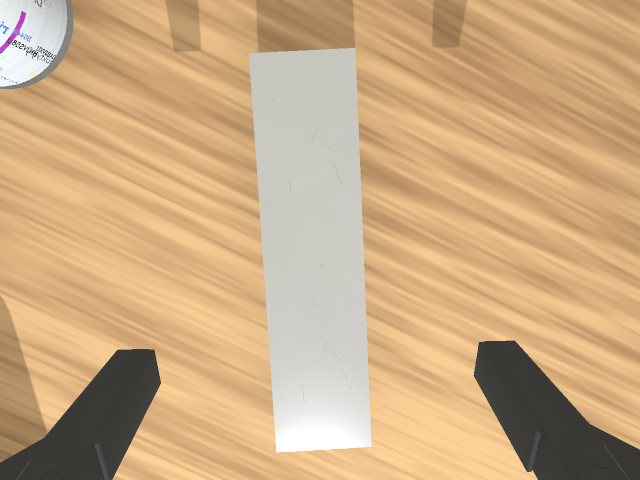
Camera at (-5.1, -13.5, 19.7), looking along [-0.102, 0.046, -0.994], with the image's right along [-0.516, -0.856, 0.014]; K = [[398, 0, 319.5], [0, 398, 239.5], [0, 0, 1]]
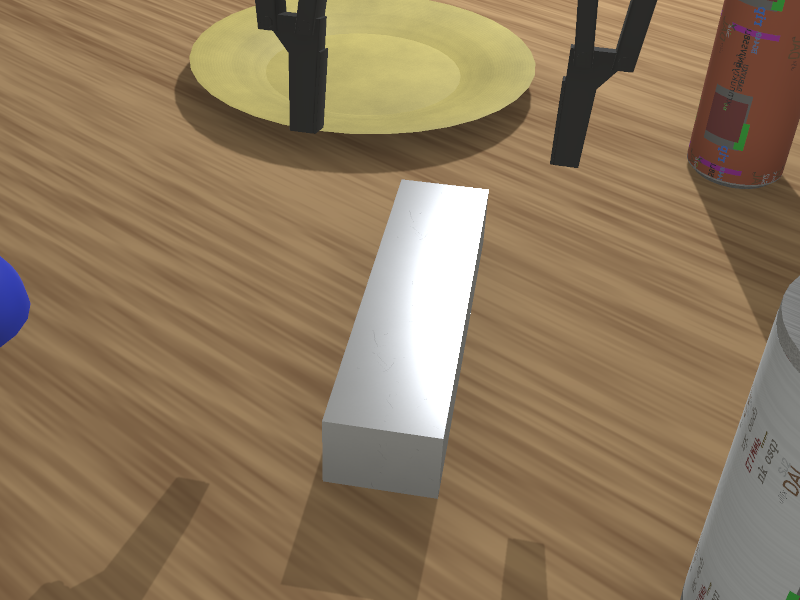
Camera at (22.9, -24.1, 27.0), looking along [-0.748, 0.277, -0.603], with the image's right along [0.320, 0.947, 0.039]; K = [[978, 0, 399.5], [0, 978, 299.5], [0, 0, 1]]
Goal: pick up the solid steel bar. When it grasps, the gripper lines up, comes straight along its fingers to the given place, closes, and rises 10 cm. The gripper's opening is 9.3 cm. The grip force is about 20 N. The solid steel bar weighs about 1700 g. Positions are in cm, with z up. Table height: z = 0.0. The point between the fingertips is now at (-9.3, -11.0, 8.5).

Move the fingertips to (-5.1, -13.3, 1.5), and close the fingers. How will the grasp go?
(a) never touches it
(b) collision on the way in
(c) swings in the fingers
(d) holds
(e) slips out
c
